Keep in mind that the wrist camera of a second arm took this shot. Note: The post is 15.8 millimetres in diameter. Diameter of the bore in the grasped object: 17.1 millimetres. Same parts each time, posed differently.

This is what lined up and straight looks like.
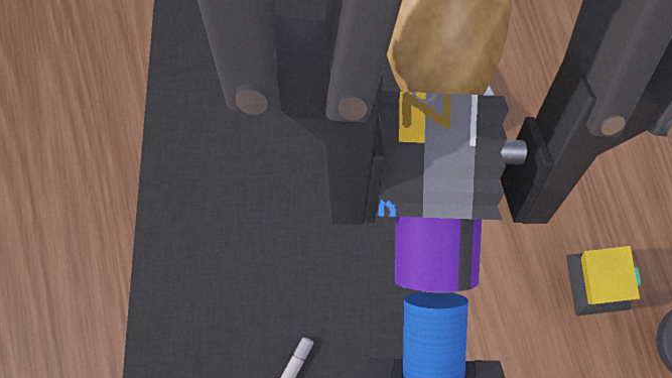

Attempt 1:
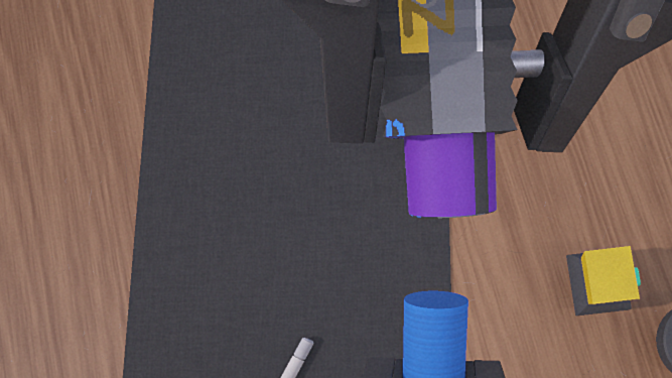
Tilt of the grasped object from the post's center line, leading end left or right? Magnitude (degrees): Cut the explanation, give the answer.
Right, 5 degrees
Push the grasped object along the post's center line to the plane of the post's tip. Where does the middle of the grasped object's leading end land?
(449, 301)

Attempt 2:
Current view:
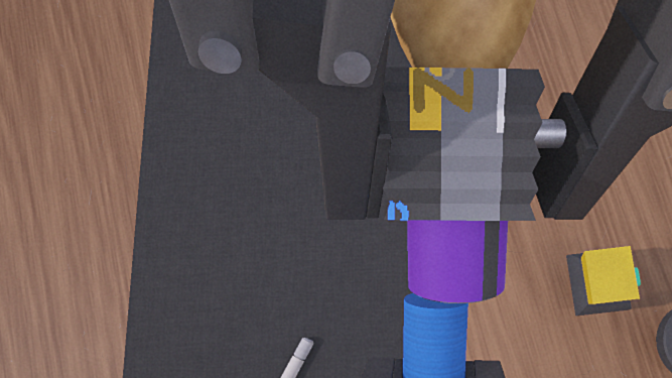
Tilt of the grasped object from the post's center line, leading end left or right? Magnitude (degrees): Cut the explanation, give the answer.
Right, 1 degree
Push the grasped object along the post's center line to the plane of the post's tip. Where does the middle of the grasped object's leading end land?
(455, 319)

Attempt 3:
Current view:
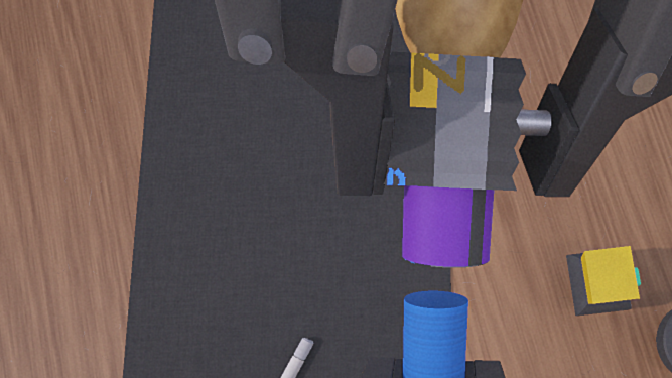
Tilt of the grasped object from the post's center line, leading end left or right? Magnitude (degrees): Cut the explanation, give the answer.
Left, 1 degree
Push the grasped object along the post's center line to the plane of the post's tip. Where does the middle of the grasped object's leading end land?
(444, 303)

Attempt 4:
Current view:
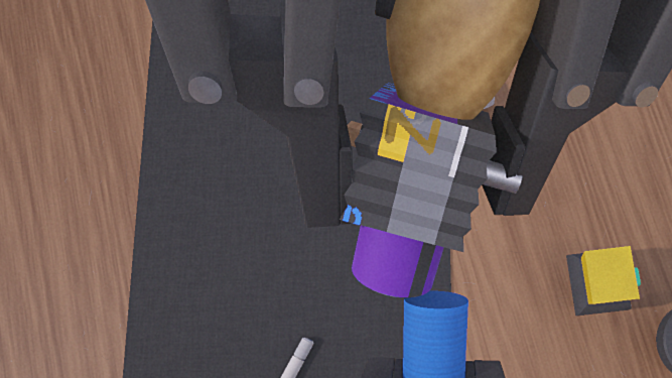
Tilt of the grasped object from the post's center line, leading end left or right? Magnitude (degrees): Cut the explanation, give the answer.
Left, 13 degrees
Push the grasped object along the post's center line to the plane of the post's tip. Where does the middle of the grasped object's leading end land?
(392, 294)

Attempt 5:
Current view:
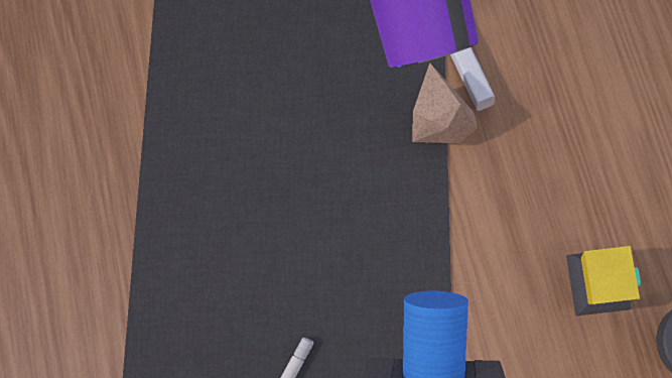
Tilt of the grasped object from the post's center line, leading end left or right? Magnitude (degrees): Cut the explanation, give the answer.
Right, 16 degrees
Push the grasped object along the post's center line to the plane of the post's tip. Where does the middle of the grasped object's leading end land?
(427, 299)

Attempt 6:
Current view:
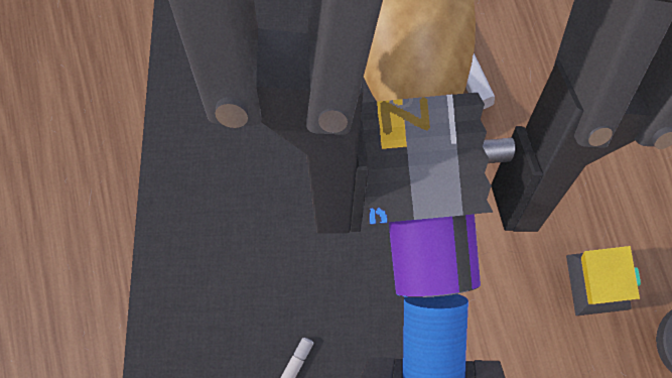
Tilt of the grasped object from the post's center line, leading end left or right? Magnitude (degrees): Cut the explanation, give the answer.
Right, 7 degrees
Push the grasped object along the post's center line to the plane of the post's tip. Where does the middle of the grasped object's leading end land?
(438, 301)

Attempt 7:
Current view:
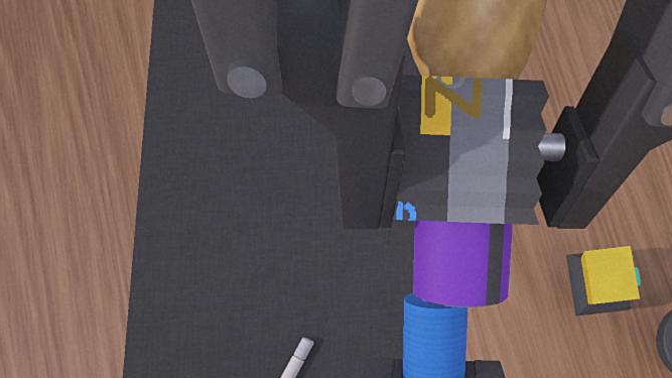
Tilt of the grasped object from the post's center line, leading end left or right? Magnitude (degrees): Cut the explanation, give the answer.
0 degrees
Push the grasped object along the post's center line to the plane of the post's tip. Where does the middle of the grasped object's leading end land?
(459, 317)
